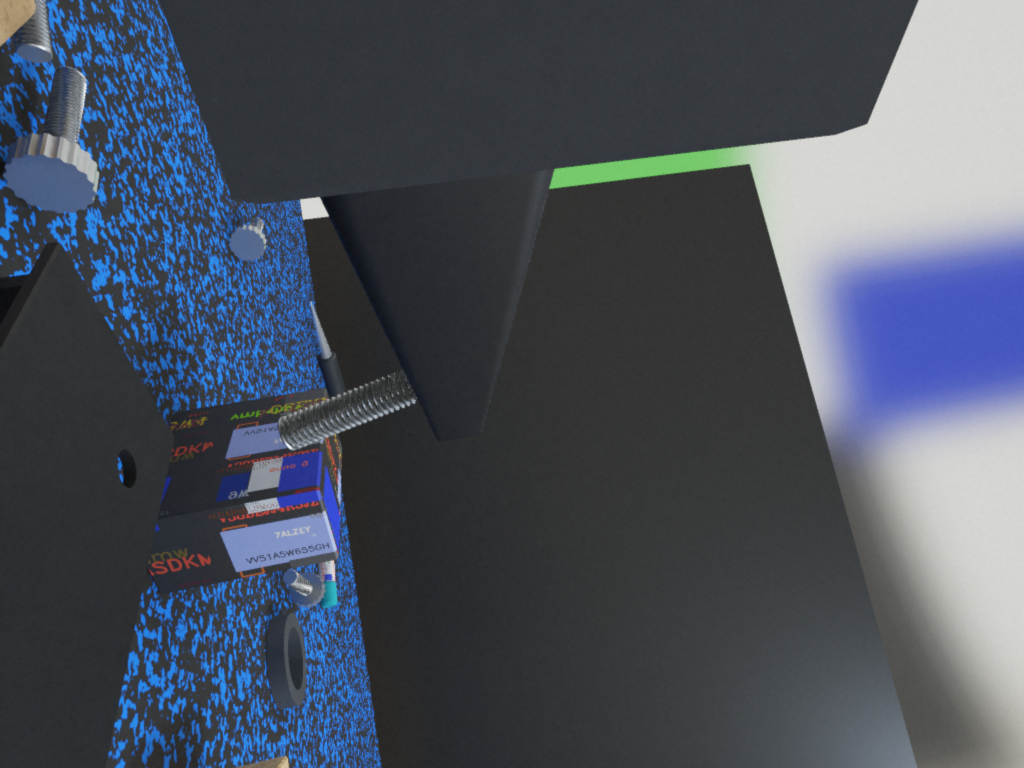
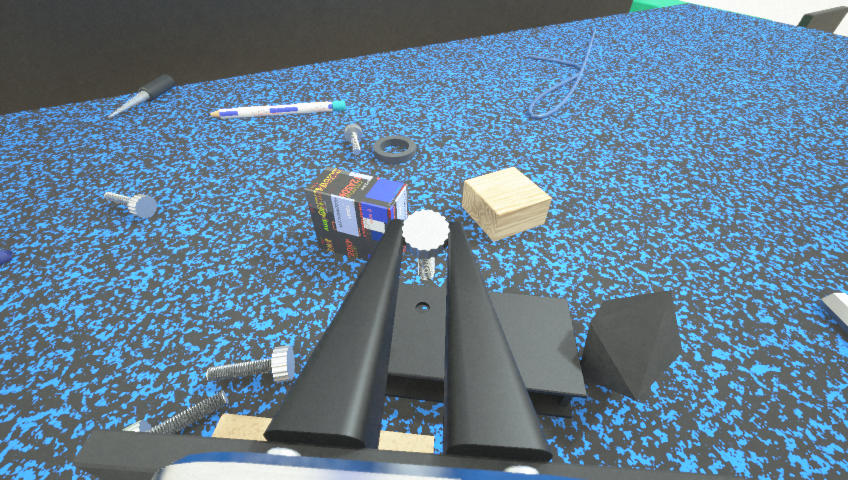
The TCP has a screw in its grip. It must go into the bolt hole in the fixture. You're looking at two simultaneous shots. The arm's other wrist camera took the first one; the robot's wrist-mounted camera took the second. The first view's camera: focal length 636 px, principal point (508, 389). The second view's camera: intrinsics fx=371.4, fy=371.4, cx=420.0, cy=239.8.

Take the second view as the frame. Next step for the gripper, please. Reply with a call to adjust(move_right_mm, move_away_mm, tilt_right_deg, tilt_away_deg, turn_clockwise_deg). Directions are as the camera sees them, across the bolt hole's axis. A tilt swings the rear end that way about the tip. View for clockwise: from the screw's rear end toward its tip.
adjust(-1.3, 3.5, 1, 17, 0)

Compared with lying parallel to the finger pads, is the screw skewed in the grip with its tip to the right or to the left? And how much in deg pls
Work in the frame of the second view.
0°
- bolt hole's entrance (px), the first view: (127, 468)
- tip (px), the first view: (287, 434)
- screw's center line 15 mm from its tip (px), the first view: (371, 400)
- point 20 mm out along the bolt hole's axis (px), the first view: (255, 446)
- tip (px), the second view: (426, 273)
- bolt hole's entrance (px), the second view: (422, 307)
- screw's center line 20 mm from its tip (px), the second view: (425, 248)
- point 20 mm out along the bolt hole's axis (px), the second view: (422, 277)
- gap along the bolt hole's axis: 26 mm
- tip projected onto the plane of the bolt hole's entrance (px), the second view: (425, 314)
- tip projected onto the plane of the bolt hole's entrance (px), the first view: (115, 463)
